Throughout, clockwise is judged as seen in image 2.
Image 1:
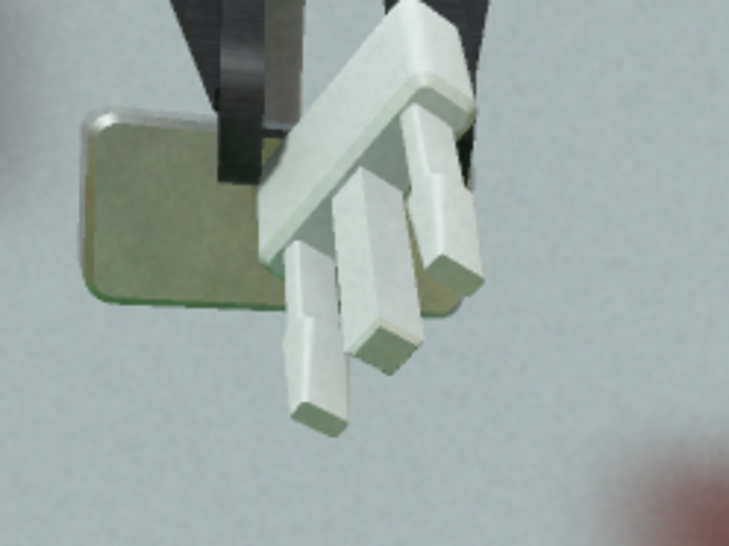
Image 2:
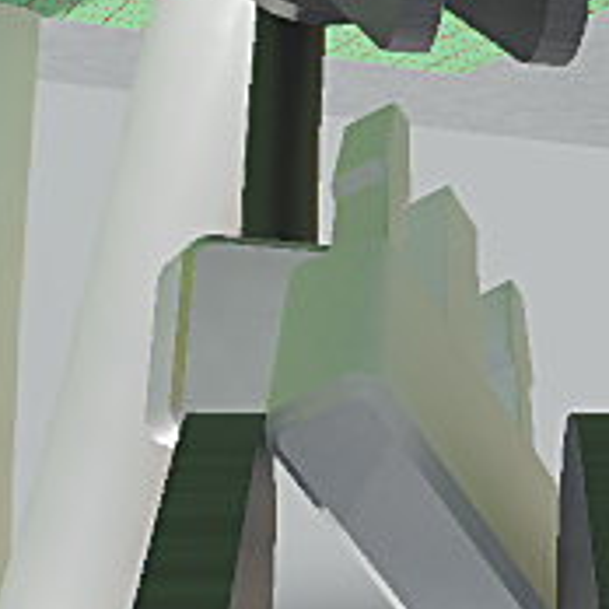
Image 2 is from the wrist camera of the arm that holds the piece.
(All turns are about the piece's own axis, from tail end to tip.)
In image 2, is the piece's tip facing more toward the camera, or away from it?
Away
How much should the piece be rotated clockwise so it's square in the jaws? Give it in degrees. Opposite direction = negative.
31
